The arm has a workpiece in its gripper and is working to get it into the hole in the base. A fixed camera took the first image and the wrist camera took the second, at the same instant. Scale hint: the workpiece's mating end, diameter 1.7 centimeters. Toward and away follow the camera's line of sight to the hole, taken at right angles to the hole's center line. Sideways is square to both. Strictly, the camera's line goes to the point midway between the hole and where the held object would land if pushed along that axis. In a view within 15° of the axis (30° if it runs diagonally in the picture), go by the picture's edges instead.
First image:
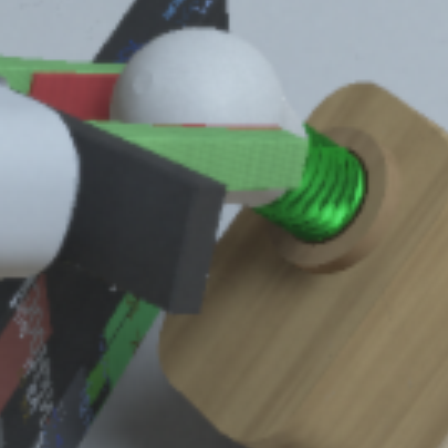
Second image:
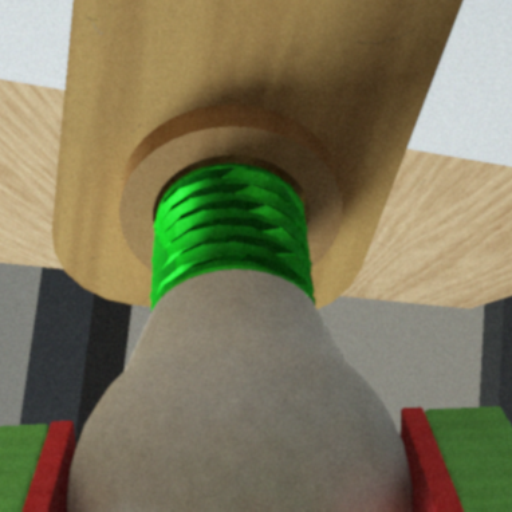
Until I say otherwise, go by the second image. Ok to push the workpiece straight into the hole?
Yes. It's lined up and straight, so guide it straight in.
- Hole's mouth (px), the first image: (326, 195)
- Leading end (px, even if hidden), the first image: (325, 195)
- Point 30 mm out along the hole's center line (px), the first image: (218, 128)
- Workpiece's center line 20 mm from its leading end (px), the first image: (254, 151)
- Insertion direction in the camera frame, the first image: [0.51, 0.45, 0.74]
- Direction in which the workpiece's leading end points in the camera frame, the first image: [0.51, 0.45, 0.73]
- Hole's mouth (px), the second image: (231, 217)
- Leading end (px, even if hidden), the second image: (229, 218)
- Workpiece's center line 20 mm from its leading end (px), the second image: (235, 355)
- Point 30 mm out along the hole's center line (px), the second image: (238, 442)
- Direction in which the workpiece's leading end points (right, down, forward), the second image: [-0.05, -0.63, 0.77]
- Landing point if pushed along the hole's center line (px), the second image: (229, 216)
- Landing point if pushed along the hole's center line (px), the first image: (326, 196)
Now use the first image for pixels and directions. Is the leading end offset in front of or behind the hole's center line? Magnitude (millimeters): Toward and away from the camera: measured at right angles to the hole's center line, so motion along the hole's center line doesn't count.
0.2 mm in front
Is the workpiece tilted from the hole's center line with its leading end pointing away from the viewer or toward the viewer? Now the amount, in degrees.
0°
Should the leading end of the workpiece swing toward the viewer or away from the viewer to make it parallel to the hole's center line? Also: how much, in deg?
0°
